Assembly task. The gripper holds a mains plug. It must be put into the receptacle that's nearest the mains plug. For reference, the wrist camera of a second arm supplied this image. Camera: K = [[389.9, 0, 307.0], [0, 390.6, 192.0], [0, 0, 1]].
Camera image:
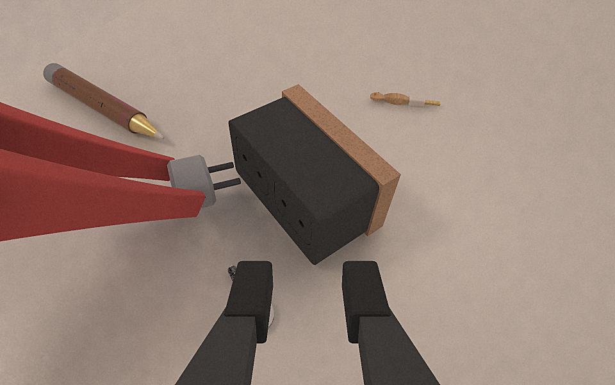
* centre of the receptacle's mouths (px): (251, 166)
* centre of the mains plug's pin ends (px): (236, 172)
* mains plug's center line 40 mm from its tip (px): (176, 186)
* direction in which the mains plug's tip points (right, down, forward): [0.93, -0.24, 0.29]
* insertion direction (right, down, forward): [0.80, -0.45, 0.39]
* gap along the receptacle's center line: 11.1 mm
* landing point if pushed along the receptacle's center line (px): (250, 165)
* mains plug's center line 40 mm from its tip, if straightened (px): (182, 199)

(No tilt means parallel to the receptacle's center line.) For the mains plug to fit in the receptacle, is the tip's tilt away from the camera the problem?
No

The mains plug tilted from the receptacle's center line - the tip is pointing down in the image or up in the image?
down

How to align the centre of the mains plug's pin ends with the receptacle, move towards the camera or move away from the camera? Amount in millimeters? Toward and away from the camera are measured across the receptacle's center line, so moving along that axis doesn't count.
Unclear from this view: probably between 6.0 mm towards and 4.0 mm away. A closer look or another angle would help.

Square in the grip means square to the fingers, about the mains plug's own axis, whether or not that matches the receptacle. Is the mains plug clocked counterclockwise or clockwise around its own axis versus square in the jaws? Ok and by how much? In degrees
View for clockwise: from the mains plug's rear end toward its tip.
clockwise, 1°

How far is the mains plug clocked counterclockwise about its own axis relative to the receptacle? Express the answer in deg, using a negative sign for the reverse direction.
11
